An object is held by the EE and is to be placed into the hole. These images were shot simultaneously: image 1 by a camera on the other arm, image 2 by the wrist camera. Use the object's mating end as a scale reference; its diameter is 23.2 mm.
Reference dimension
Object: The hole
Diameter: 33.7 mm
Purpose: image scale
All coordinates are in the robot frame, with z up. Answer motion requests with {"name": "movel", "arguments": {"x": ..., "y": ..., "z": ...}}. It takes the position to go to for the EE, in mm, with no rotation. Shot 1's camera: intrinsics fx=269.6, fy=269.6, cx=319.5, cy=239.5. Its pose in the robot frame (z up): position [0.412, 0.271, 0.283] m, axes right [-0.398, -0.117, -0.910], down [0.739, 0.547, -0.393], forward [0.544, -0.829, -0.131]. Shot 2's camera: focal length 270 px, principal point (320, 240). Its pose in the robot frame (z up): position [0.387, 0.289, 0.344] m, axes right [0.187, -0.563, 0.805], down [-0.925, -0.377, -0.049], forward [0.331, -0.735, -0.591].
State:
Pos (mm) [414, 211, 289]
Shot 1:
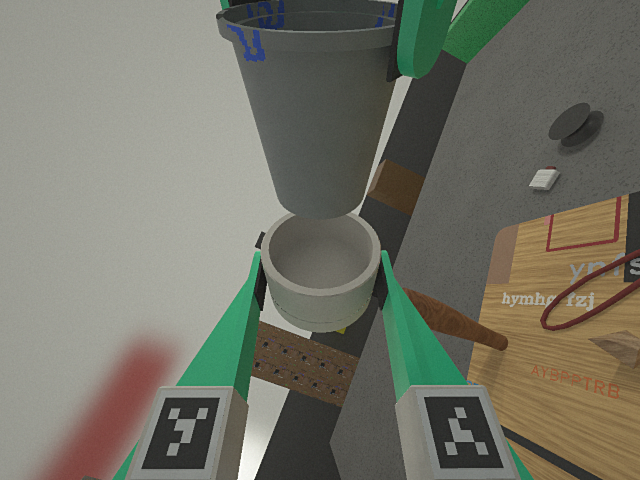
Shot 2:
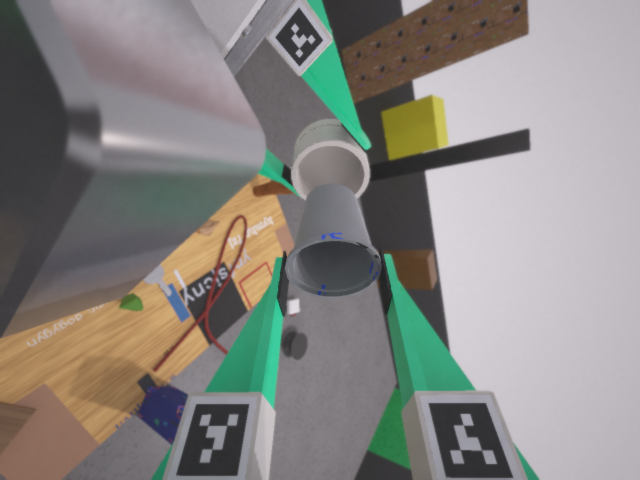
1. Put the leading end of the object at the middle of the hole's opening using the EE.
{"name": "movel", "arguments": {"x": 434, "y": 206, "z": 281}}
